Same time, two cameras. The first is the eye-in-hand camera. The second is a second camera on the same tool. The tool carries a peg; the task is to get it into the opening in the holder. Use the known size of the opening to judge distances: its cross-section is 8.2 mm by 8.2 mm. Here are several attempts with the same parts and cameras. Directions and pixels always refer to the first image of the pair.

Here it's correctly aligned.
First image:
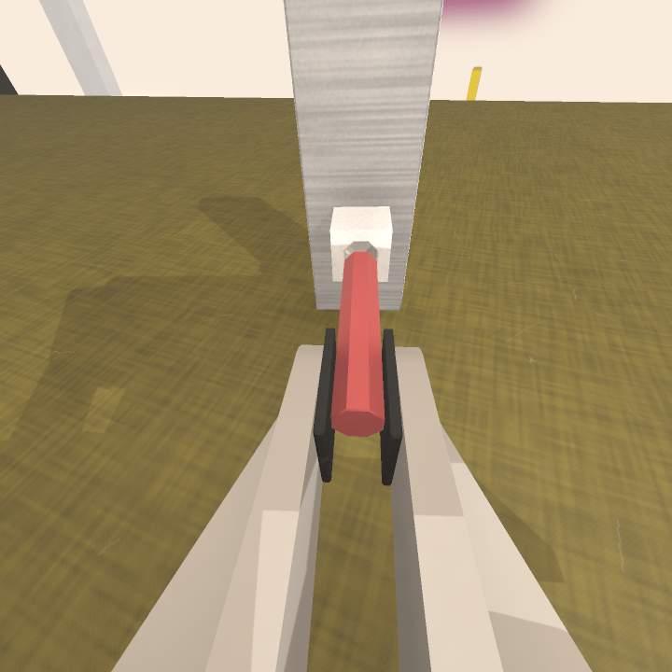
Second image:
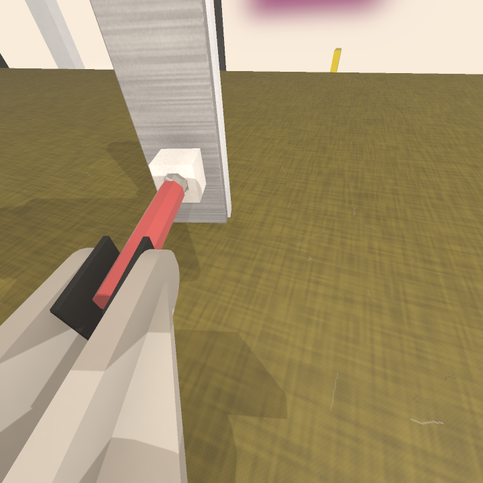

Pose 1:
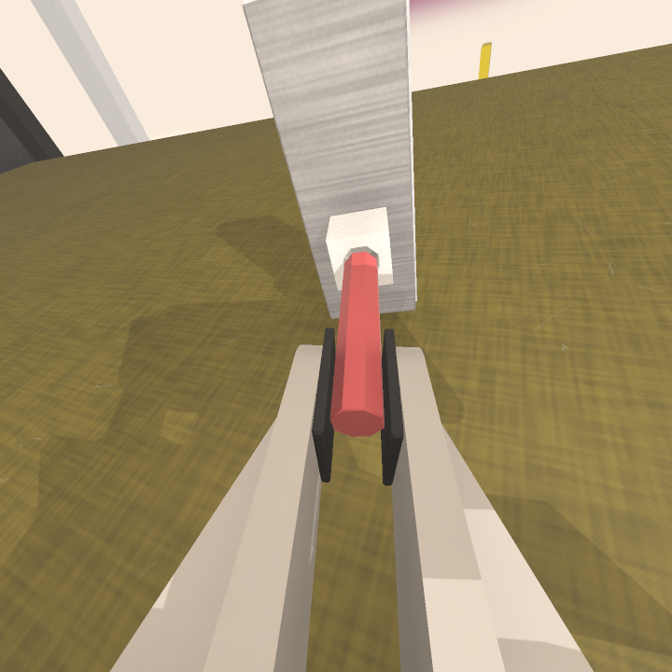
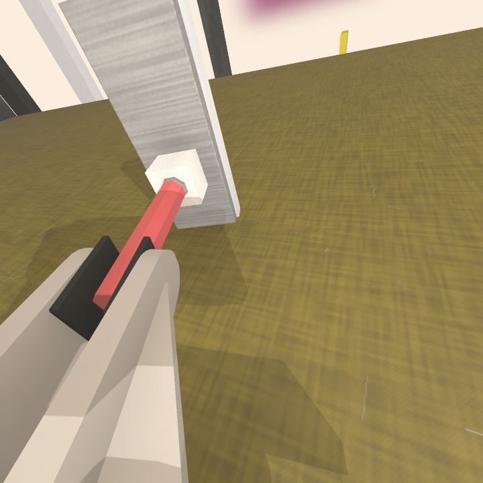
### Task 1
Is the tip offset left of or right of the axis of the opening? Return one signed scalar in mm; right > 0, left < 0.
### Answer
0.0
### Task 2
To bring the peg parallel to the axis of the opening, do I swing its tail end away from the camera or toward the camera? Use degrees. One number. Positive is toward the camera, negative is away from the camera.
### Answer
0
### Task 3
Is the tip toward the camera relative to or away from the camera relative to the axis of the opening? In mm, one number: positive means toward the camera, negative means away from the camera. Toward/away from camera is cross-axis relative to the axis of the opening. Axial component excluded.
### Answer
0.0
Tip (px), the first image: (361, 266)

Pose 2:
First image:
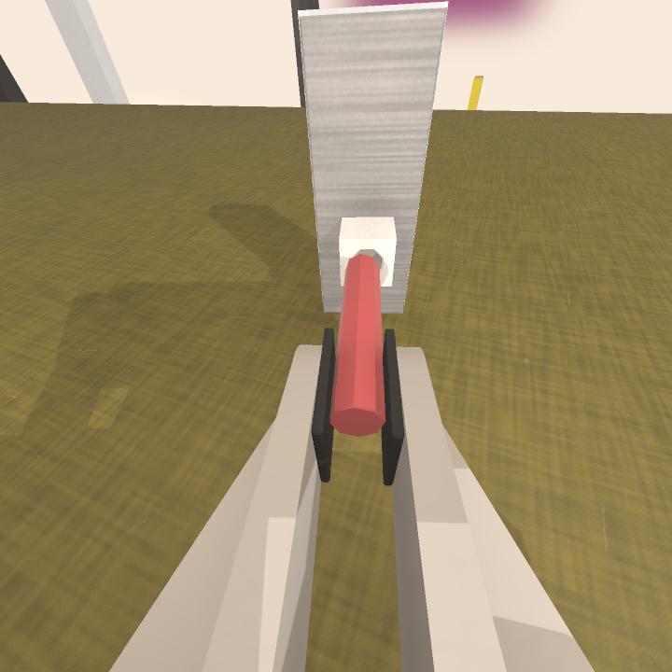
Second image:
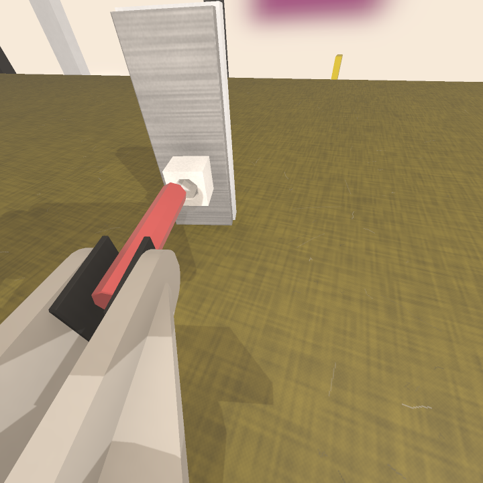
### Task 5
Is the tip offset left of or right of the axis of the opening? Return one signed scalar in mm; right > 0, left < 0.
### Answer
-1.1
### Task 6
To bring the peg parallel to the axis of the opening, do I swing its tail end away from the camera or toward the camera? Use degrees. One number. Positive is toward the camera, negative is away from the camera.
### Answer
-1
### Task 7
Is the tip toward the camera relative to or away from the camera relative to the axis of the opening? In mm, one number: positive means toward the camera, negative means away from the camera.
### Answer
3.9
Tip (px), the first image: (362, 268)
